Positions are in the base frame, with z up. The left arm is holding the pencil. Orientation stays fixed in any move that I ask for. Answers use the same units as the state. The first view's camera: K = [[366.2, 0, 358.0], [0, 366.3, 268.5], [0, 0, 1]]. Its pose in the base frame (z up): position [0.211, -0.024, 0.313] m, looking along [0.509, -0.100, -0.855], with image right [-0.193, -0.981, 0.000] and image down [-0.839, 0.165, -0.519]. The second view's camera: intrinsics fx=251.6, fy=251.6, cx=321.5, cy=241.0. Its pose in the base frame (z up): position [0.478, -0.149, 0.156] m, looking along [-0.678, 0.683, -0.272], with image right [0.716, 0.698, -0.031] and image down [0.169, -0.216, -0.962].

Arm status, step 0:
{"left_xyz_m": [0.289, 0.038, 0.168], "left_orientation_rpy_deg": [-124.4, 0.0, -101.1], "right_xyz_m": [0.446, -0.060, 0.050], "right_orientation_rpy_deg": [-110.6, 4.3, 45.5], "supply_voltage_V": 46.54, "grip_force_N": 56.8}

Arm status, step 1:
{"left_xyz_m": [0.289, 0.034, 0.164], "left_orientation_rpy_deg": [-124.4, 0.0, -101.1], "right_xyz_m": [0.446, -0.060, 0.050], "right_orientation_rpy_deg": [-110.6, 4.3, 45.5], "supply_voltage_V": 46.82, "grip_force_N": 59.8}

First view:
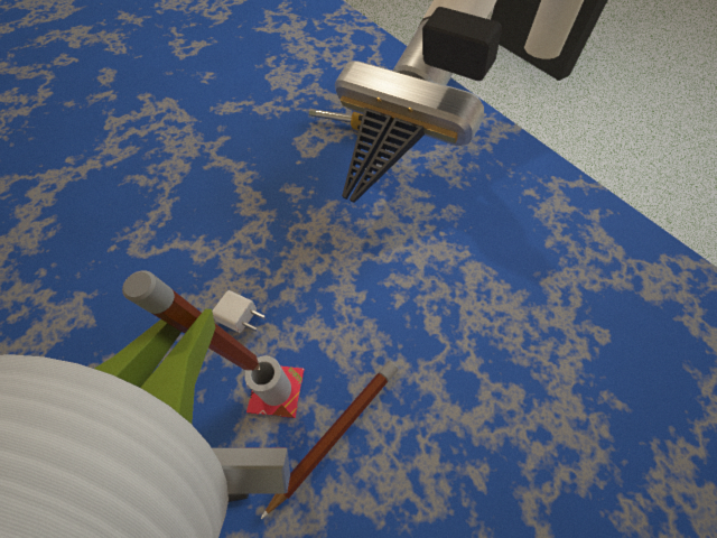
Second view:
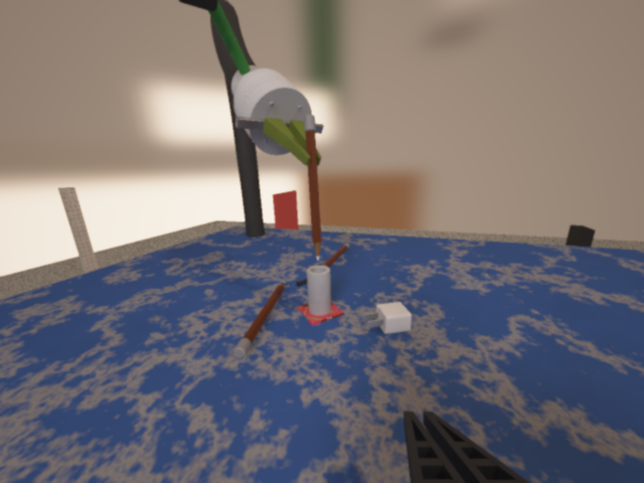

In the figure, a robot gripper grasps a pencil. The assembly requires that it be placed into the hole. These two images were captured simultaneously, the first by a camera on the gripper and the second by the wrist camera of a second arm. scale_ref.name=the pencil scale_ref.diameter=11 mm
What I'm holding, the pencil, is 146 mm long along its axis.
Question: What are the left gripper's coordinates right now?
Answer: [0.289, 0.034, 0.164]

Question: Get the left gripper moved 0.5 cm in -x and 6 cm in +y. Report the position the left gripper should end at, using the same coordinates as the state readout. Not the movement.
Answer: [0.284, 0.094, 0.164]
